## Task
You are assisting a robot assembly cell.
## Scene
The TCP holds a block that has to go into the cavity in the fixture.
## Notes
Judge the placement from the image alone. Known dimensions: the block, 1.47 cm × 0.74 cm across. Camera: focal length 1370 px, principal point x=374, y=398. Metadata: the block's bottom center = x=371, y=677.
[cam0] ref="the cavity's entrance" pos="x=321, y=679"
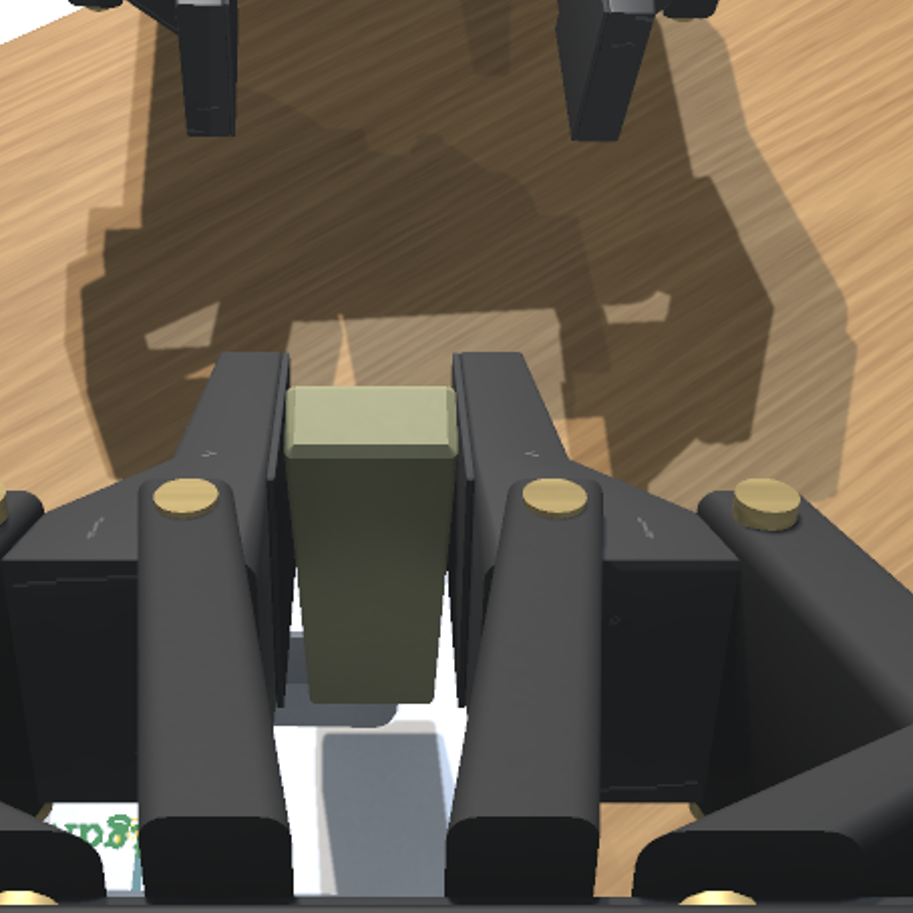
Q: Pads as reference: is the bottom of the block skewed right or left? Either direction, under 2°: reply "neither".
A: neither
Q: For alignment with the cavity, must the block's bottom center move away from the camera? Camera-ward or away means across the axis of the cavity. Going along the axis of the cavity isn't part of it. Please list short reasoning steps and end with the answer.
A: Bottom at x=371, y=677, cavity at x=321, y=679
Gap along the axis ≈ 7.7 mm
Pushed straight in, it lands at x=371, y=701
Its miss has a component of 24.1 px toward the camera
Scale that way ≈ 7.58 px/mm
Offset = 24.1 / 7.58 = 3.2 mm
Final answer: Yes
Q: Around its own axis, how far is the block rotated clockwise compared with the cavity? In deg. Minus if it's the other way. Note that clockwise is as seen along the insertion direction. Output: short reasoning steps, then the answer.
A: Across its bottom, its midline runs from x=317, y=677 to x=426, y=677
Matched to the cavity, that would run from x=317, y=676 to x=426, y=678
So it's rolled about 1° counterclockwise
Final answer: -1
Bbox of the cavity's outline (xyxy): [243, 634, 398, 726]
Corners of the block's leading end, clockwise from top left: x=317, y=654, x=425, y=654, x=426, y=699, x=316, y=699
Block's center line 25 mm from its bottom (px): x=371, y=584
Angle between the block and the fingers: 62°
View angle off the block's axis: 22°
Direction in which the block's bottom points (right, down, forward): [0.00, 0.56, 0.83]
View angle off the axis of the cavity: 22°
